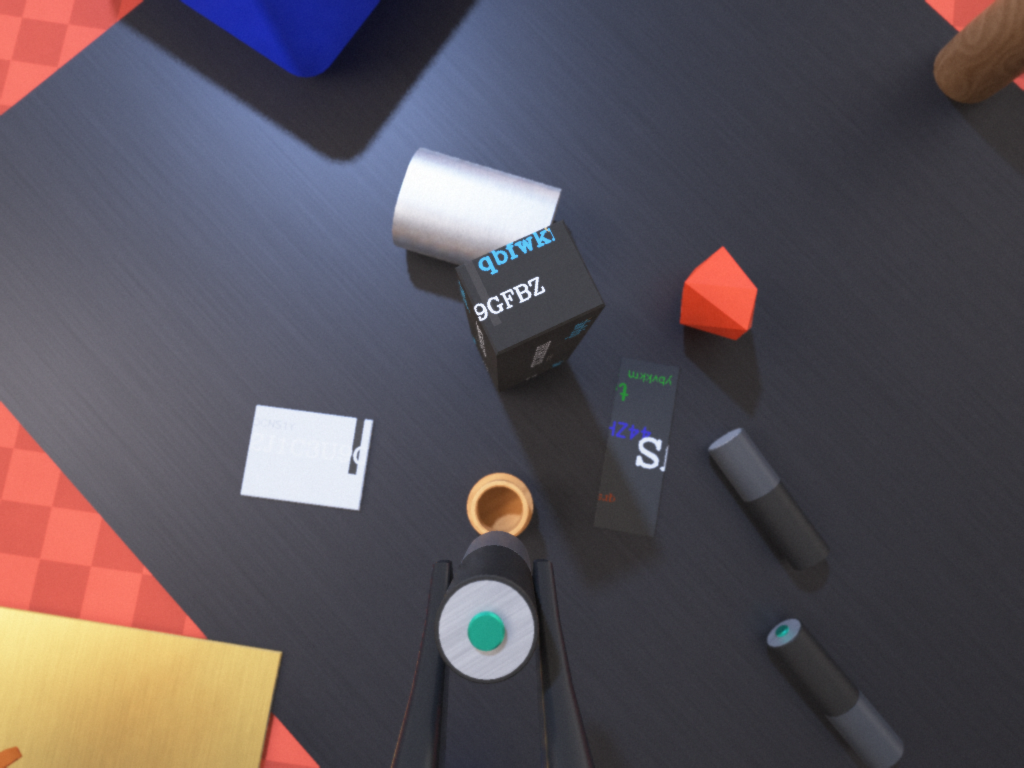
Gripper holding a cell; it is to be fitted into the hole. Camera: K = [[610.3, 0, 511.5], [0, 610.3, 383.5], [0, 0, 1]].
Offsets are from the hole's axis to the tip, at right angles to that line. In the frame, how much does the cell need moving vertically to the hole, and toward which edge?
5.7 mm, toward the top edge
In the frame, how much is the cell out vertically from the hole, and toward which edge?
5.7 mm, toward the bottom edge
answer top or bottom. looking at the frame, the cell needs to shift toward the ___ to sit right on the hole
top
